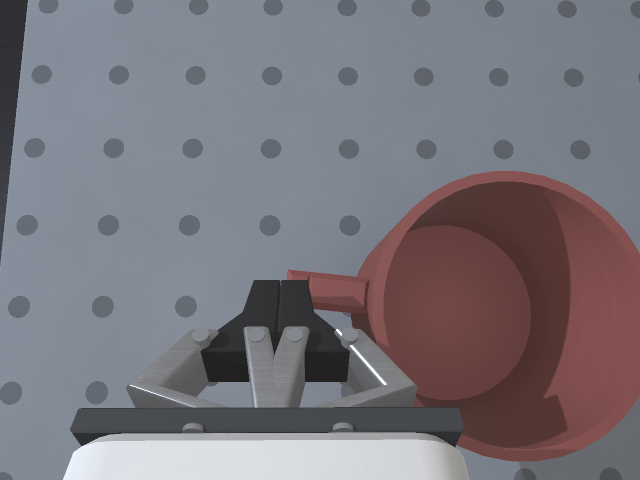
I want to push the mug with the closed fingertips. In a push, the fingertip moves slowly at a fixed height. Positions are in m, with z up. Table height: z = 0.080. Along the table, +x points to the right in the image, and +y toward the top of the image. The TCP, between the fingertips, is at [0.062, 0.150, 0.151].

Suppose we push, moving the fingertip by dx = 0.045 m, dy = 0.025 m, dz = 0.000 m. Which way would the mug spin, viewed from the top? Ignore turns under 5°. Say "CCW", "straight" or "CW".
CW

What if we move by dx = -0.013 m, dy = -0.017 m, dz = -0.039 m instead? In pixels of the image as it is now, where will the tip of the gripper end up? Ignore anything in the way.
[255, 343]

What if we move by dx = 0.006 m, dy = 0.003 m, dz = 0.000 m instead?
[298, 285]

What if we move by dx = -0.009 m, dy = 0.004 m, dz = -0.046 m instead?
[267, 290]

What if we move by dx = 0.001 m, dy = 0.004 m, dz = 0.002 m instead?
[284, 283]

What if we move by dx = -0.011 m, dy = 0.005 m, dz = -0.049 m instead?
[262, 287]

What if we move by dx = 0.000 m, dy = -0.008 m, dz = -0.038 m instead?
[287, 319]

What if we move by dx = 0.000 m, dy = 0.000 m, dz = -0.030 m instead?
[286, 298]
